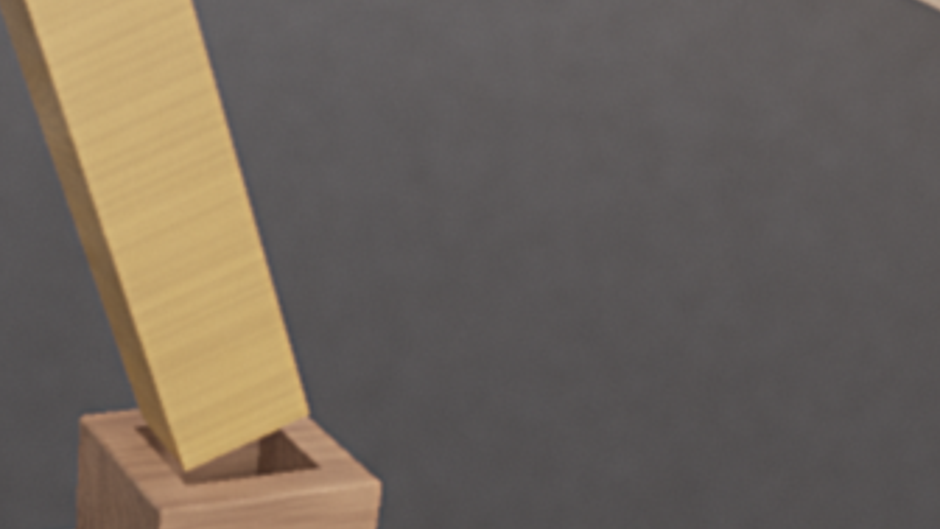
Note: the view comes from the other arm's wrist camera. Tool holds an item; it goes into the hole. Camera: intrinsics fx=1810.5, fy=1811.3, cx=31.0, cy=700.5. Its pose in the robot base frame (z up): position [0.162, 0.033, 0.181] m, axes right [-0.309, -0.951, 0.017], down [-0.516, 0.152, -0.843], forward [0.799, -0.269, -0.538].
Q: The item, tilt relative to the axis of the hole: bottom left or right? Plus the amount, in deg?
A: Right, 19 degrees
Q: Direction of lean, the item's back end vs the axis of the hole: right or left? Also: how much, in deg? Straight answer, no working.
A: Left, 19 degrees
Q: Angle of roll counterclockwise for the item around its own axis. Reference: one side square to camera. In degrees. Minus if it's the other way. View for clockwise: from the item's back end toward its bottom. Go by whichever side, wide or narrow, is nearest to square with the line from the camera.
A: 12
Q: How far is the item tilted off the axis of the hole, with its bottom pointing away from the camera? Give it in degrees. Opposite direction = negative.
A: 7
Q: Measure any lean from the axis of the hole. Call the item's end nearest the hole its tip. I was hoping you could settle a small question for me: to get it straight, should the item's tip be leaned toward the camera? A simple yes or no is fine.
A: Yes
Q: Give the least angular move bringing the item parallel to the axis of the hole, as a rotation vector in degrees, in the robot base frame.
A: [20, -2, 0]
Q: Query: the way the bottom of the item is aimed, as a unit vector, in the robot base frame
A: [-0.04, -0.35, -0.94]
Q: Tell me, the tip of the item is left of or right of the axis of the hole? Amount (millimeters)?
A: Left, 1 mm
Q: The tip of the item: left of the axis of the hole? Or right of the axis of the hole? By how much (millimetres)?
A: Left, 1 mm
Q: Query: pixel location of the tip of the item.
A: x=223, y=417
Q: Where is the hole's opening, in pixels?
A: x=225, y=447
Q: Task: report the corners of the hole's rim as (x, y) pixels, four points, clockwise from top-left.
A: x=133, y=426, x=262, y=411, x=322, y=468, x=186, y=486
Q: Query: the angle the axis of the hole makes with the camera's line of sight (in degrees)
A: 66 degrees
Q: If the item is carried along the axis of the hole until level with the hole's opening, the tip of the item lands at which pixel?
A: x=221, y=448
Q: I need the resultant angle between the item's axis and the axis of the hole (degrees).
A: 21 degrees
